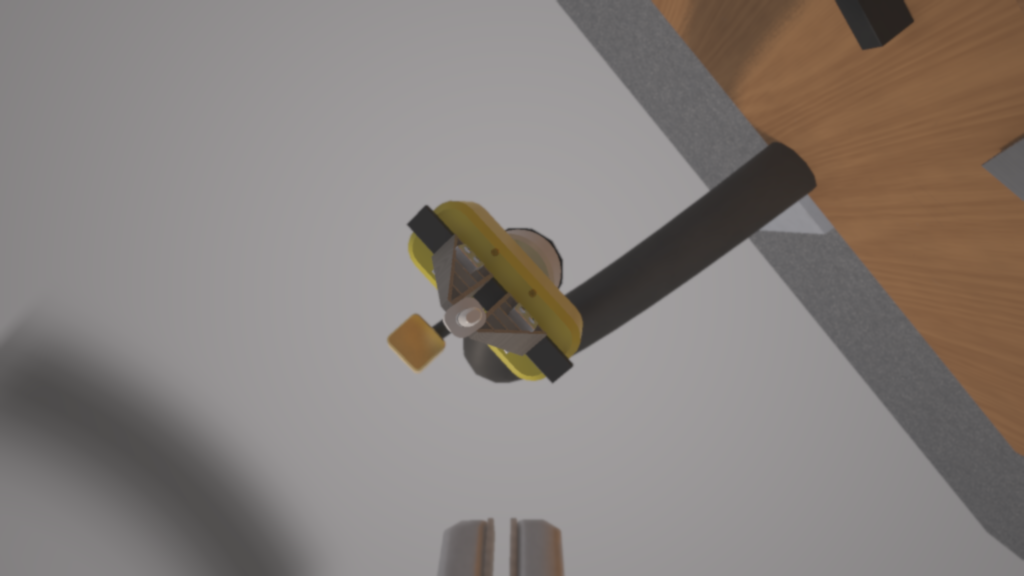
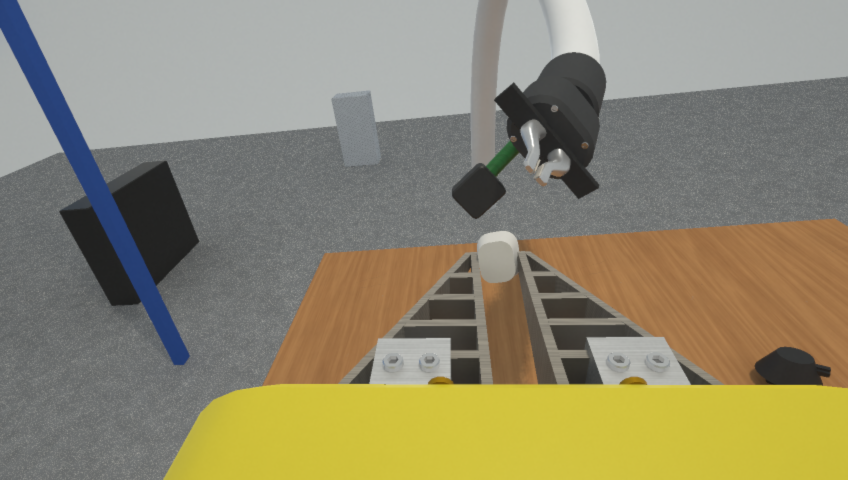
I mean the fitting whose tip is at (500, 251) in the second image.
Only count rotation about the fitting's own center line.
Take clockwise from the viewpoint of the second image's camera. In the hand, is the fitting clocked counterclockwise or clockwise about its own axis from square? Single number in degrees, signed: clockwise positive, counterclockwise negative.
-8
